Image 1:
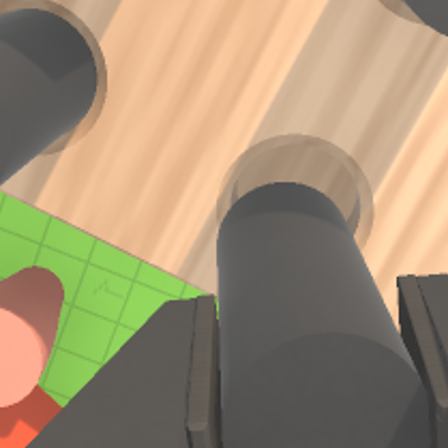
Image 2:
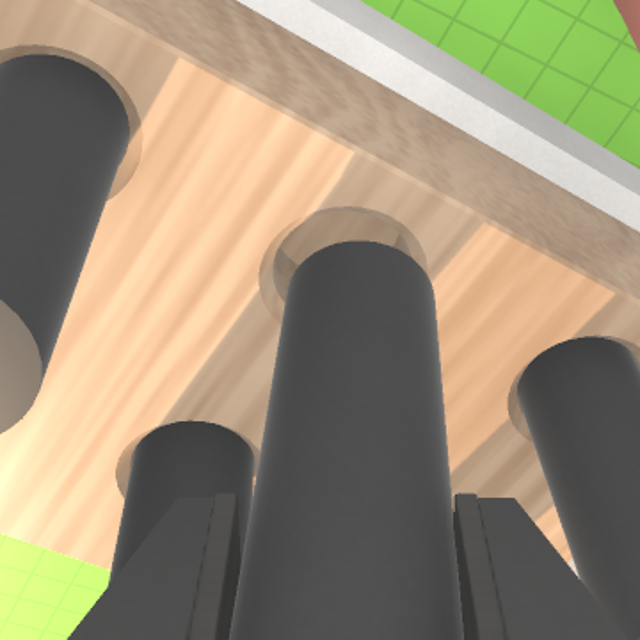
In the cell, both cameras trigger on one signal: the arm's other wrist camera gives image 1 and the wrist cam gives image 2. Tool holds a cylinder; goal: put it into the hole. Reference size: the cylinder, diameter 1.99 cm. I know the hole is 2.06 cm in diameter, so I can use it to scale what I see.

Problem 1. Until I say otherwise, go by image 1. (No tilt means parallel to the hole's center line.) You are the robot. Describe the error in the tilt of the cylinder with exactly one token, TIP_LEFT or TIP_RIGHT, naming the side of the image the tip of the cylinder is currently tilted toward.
TIP_LEFT
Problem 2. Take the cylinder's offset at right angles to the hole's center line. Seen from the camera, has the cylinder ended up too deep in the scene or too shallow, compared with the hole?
Too deep
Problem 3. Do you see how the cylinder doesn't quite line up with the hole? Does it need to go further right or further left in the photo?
It needs to go further right.
